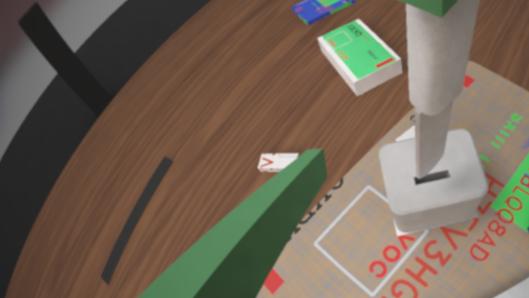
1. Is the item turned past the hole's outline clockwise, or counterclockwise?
counterclockwise
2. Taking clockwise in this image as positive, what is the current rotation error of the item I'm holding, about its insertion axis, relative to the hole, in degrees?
-34°
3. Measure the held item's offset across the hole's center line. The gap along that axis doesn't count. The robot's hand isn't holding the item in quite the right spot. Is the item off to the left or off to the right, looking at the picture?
It's off to the left.
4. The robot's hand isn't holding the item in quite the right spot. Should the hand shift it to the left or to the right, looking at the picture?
It should shift it to the right.
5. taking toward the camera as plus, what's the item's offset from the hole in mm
+5.8 mm
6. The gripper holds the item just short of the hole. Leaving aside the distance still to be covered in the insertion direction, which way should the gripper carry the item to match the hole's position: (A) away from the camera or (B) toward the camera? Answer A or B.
A
